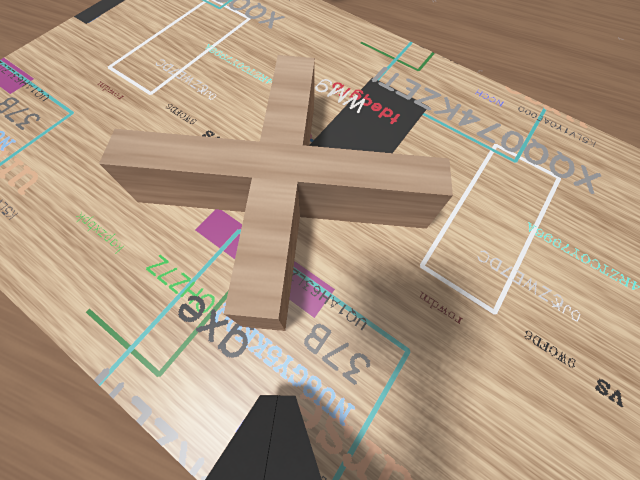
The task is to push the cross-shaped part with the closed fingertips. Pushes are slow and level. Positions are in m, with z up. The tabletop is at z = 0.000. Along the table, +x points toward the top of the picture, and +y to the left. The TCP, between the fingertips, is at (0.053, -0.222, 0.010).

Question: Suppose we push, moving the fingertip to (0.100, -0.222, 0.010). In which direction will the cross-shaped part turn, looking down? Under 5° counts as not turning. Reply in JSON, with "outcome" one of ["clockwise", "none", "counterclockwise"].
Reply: {"outcome": "none"}

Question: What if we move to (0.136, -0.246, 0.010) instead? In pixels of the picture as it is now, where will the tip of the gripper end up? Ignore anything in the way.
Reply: (344, 186)
